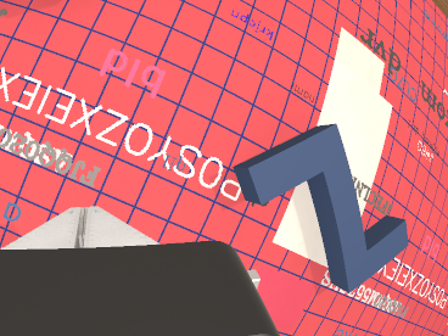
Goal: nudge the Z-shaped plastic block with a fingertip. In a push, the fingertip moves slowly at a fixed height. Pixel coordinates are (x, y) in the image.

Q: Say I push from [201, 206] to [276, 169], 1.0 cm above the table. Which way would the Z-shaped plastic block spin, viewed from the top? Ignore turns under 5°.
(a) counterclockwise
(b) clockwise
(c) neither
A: b
